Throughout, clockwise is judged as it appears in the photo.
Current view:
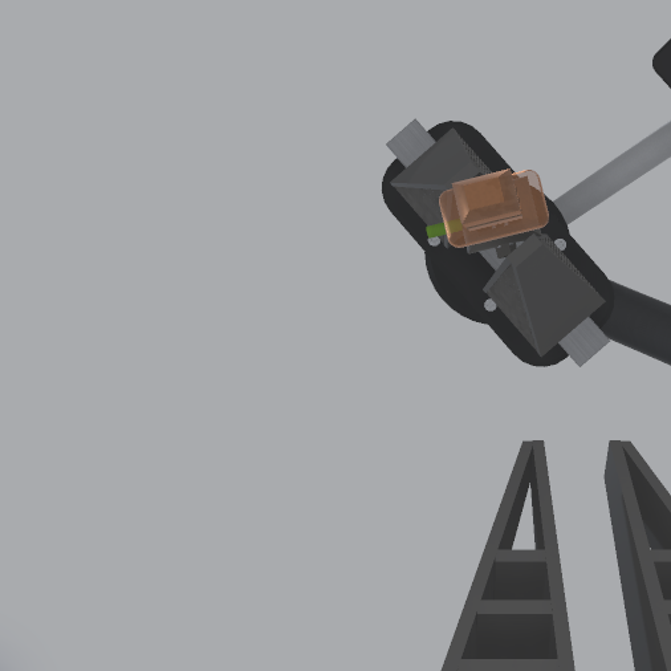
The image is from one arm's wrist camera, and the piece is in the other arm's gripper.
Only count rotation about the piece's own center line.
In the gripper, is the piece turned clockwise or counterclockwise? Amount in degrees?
Clockwise, 27°
